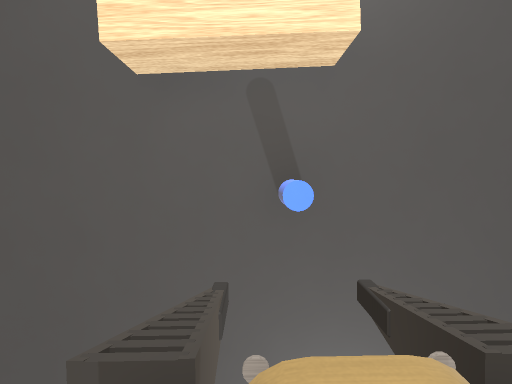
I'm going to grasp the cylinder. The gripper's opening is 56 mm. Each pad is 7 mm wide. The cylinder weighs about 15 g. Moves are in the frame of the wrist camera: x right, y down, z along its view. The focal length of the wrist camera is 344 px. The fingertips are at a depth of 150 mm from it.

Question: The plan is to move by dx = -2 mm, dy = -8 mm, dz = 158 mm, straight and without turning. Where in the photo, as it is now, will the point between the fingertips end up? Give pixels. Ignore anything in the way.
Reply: (271, 231)

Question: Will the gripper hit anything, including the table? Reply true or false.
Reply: true

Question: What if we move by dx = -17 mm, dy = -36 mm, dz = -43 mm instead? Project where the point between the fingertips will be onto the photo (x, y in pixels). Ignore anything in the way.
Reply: (251, 216)

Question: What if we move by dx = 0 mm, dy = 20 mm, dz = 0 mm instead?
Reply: (292, 337)
